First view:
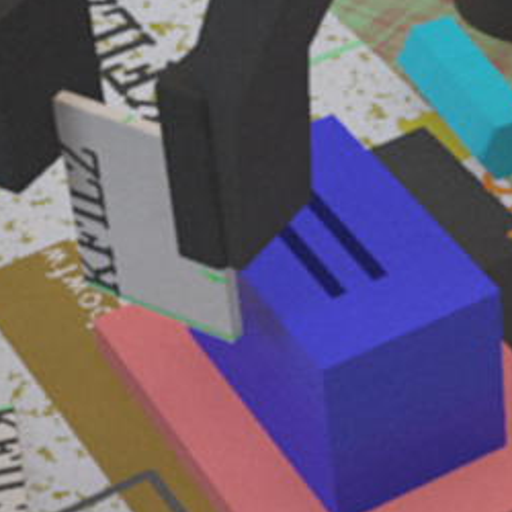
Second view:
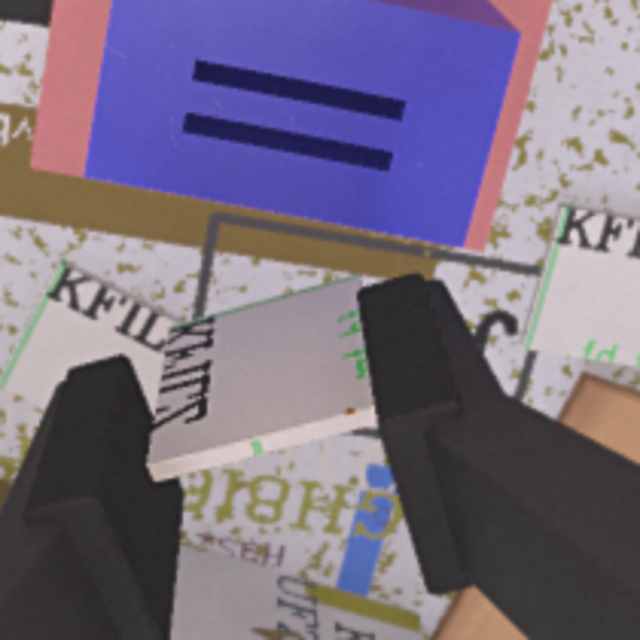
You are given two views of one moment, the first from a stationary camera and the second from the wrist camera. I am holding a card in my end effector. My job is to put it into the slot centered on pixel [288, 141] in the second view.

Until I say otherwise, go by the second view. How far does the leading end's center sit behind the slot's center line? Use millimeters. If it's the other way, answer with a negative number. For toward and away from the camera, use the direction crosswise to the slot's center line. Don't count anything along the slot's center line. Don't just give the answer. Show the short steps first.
The second view: leading end at x=266, y=306, slot at x=288, y=141
The first view: leading end at x=163, y=310, slot at x=296, y=245
Let g be the gap along the axis, d the offset away from the second view's camera, and s the offset to the right in the second view
s ≈ -3.0 mm
In the second view it looks 19.7 mm out along the axis: 0.29 g + 0.96 d + 0.04 s = 19.7
In the first view it looks -6.4 mm out along the axis: 0.75 g - 0.39 d - 0.53 s = -6.4
Solving: g = 0.1 mm, d = 20.6 mm
=> 20.6

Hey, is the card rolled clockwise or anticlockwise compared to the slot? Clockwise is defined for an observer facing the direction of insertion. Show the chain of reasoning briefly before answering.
Across its leading end, its midline runs from x=172, y=332 to x=361, y=280
Matched to the slot, that would run from x=168, y=288 to x=362, y=324
So it's rolled about 28° anticlockwise
=> Anticlockwise

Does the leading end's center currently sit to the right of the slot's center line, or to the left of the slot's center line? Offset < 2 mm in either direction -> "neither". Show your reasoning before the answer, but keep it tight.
Leading end at x=266, y=306, slot at x=288, y=141
Gap along the axis ≈ 0.2 mm
Pushed straight in, it lands at x=266, y=306
Its miss has a component of 25.8 px to the left
Scale that way ≈ 8.49 px/mm
Offset = 25.8 / 8.49 = 3.0 mm
=> Left
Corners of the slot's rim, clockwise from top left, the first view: x=247, y=200, x=263, y=193, x=348, y=292, x=332, y=299
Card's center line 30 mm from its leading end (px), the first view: x=136, y=133
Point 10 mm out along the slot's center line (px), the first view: x=290, y=189
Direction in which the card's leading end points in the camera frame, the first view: [0.03, 0.81, 0.59]
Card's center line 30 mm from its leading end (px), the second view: x=266, y=434
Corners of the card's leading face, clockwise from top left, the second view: x=169, y=325, x=359, y=272, x=363, y=287, x=175, y=340
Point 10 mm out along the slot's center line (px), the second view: x=289, y=169
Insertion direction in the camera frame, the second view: [0.00, -0.40, 0.91]
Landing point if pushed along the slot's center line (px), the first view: x=163, y=310
